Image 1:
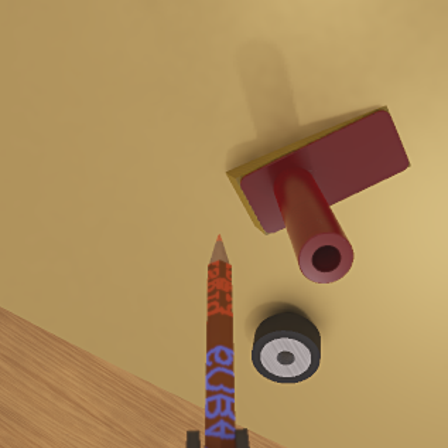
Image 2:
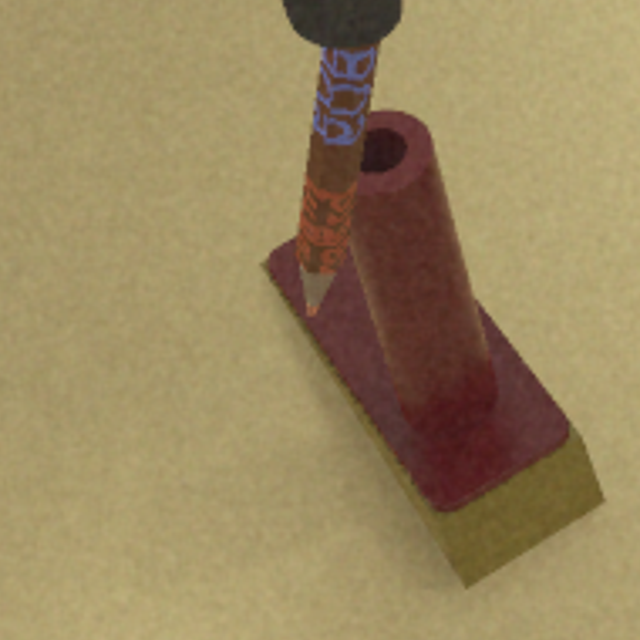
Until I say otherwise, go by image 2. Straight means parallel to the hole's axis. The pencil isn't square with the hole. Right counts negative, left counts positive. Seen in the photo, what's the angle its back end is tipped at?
-16°
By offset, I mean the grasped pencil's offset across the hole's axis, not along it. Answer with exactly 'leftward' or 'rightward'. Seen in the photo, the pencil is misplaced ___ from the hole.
leftward
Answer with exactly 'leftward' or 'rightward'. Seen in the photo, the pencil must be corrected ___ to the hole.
rightward
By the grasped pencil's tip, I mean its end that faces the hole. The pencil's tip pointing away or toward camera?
away
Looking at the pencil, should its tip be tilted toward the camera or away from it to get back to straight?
toward
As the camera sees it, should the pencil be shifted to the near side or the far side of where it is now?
the far side
